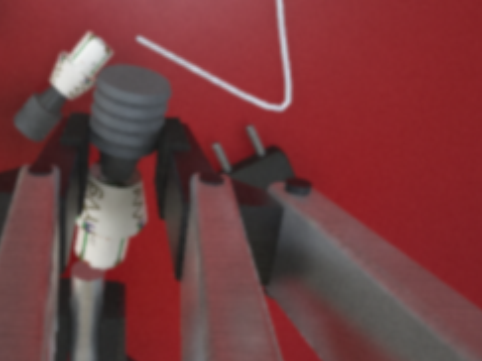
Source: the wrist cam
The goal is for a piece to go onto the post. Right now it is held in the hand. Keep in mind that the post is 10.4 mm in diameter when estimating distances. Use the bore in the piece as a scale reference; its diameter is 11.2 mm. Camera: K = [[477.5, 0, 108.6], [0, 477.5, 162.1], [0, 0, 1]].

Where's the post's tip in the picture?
(88, 270)

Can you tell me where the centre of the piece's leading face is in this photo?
(100, 250)

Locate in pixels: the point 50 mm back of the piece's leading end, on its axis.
(130, 102)

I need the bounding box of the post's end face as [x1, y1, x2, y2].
[71, 259, 104, 281]

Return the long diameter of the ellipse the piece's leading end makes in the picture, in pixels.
49 px

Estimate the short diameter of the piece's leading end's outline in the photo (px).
34 px

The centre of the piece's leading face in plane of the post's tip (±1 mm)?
No

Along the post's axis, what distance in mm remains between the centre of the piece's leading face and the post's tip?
8.8 mm

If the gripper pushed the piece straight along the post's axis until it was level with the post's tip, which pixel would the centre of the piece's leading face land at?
(98, 274)

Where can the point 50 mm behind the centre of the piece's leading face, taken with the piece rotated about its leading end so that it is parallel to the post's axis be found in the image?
(108, 91)

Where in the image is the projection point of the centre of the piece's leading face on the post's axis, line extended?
(89, 247)

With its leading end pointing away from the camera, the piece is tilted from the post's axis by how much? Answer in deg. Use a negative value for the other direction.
7.2

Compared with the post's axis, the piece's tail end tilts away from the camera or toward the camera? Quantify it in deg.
Toward, 7.2°

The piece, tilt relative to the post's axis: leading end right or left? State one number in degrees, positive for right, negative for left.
-6.1

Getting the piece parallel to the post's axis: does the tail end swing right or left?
Left

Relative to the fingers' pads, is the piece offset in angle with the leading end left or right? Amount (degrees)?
Left, 7.0°

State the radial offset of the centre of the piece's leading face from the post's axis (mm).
3.7 mm
